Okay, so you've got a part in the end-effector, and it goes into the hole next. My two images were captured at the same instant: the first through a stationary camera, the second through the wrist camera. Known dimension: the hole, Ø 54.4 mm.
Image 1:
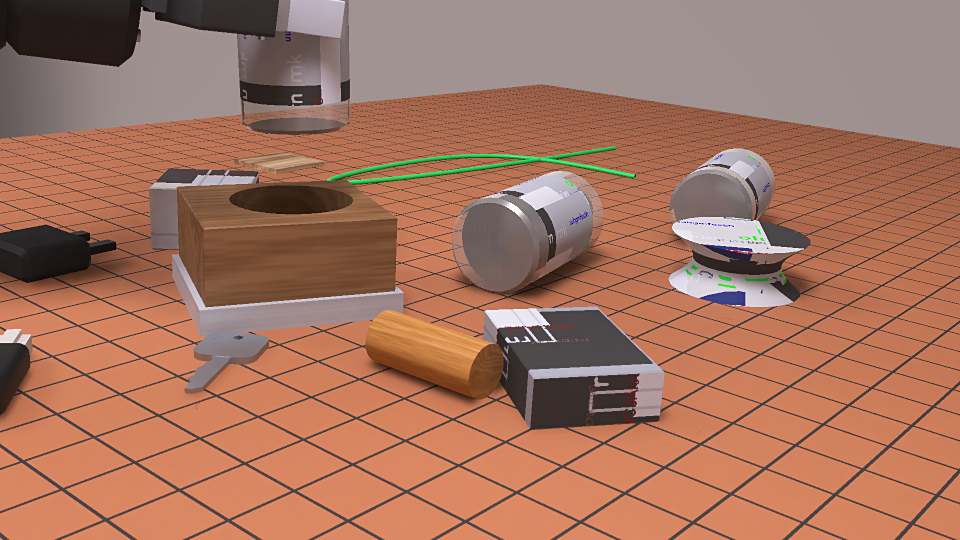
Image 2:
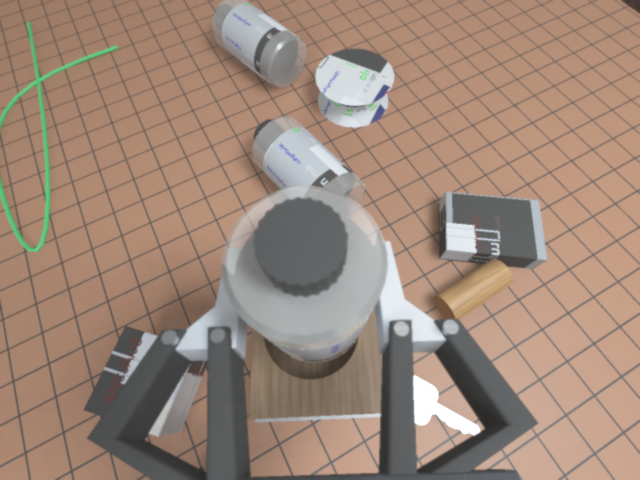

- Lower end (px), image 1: (296,125)
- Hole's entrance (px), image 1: (291,199)
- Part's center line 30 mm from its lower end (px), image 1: (294,55)
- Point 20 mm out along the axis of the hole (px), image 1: (291,154)
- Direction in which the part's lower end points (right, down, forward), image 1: [-0.02, 0.95, 0.31]
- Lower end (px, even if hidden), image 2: (315,312)
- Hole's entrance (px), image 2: (311,328)
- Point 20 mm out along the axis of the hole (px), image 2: (309,321)
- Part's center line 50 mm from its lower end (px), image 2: (310,286)
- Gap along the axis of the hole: 33.4 mm
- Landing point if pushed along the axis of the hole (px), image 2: (317,325)
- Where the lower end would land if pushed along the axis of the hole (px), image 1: (296,200)

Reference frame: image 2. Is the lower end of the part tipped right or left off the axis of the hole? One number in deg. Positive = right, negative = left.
0

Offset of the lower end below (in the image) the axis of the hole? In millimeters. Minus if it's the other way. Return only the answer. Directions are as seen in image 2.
-1.4

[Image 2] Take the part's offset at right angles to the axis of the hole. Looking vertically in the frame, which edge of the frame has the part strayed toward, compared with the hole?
The top edge

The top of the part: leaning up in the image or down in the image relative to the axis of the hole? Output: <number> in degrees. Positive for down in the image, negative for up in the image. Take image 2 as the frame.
2

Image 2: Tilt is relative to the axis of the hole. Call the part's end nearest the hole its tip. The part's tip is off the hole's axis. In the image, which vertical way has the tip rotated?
Up

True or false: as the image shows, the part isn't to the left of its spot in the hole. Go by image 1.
True
